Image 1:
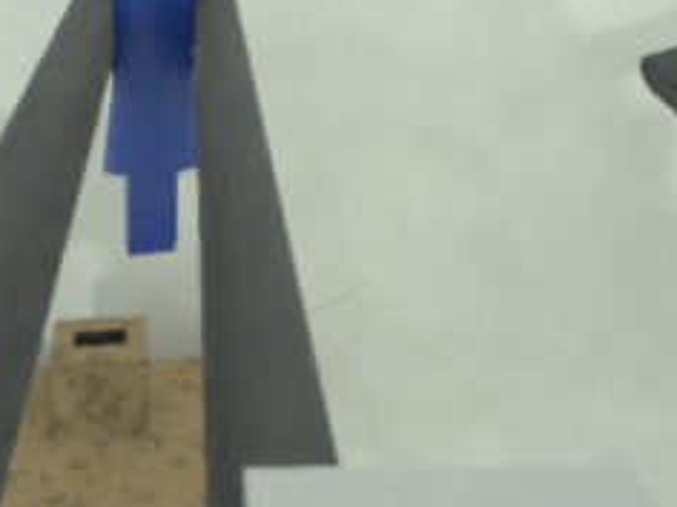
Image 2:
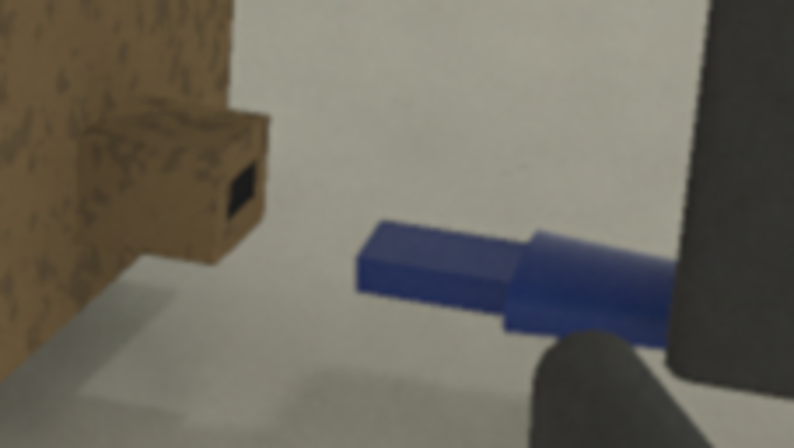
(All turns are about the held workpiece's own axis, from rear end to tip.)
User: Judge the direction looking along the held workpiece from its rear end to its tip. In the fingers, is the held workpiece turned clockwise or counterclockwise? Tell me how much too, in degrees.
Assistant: counterclockwise, 12 deg
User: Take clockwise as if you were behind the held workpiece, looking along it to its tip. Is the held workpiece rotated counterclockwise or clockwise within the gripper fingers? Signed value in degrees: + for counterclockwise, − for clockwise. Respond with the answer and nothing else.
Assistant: 12
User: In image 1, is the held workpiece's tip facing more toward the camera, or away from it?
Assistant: away
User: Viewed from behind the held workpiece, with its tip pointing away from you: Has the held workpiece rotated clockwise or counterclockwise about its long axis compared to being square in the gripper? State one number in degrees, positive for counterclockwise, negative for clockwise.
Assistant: 12
